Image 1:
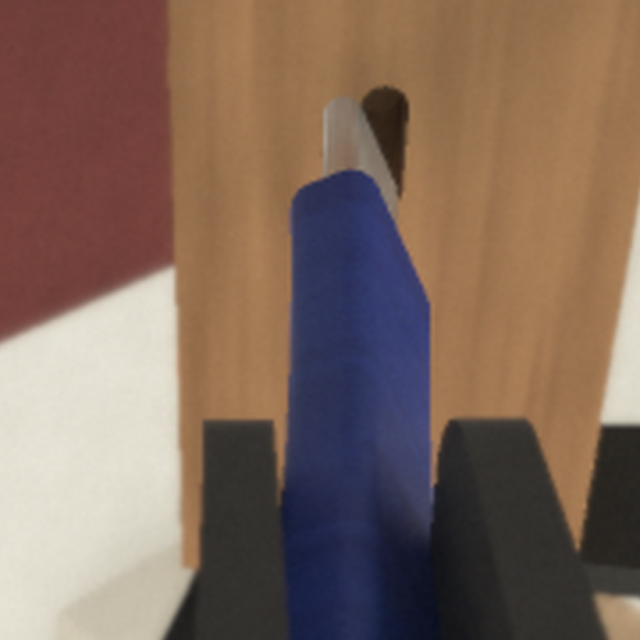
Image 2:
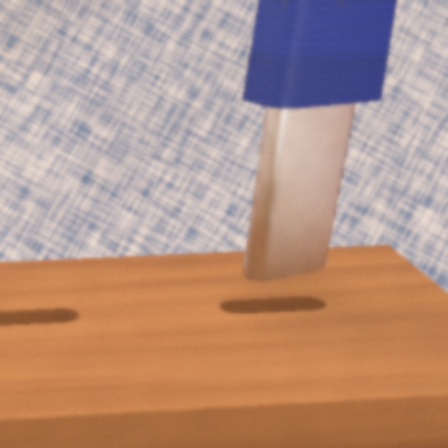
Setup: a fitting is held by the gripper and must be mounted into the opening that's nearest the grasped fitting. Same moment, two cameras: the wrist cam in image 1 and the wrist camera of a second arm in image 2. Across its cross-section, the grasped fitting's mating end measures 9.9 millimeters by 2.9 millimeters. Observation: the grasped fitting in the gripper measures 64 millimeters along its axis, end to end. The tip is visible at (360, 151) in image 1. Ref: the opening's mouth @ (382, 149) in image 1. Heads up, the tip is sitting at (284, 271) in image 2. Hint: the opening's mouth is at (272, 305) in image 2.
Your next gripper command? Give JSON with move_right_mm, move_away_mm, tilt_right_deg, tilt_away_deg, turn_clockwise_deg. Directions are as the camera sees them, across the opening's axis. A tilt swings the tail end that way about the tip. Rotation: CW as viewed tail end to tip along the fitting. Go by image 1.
{"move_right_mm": 1.6, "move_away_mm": 1.5, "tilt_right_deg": 0, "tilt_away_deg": 3, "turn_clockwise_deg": 25}

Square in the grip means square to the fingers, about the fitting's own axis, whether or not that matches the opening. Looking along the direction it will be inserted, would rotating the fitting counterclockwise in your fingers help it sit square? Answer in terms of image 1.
No

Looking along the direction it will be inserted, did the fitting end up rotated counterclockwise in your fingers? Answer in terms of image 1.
Yes

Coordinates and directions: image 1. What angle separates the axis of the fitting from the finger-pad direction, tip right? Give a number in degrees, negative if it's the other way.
4

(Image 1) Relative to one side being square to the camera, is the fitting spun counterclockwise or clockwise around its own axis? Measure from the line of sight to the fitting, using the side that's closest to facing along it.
counterclockwise

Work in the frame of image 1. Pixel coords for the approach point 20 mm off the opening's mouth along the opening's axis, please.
(382, 292)

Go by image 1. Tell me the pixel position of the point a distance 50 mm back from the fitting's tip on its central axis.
(361, 569)

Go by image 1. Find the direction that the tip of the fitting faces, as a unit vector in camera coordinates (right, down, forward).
[0.09, -0.63, 0.77]

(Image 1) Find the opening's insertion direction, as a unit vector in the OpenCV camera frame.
[0.09, -0.66, 0.74]

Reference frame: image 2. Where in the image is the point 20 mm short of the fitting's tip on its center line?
(319, 55)

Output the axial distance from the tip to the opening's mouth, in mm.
2.8 mm

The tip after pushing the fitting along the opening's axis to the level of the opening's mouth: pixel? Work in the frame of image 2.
(281, 298)

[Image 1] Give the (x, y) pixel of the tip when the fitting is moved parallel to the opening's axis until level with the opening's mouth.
(361, 133)
